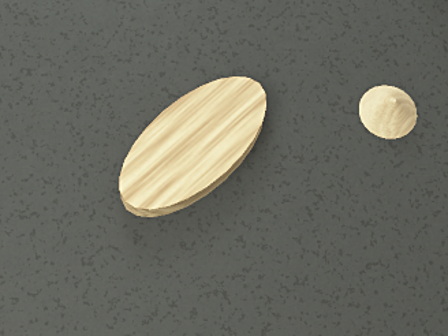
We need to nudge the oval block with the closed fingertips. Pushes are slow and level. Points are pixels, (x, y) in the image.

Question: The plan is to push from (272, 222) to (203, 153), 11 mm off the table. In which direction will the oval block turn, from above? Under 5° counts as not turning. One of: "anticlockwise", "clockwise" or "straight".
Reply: straight
